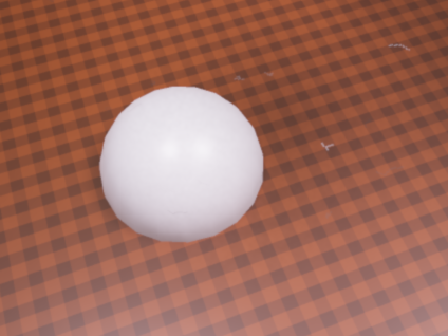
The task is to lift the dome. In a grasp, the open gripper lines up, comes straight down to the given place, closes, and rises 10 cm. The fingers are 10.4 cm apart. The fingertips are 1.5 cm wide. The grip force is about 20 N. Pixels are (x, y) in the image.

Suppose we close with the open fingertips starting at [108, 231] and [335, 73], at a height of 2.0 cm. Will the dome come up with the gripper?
No.
